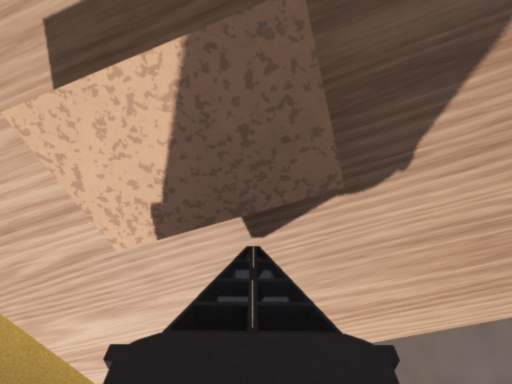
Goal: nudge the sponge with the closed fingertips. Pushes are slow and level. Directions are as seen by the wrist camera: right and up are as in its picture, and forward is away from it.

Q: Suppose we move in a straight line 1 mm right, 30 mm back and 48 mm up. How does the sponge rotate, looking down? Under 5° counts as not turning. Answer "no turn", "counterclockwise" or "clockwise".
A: counterclockwise

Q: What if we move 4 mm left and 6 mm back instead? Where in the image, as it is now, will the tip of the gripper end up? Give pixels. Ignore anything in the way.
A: (246, 254)
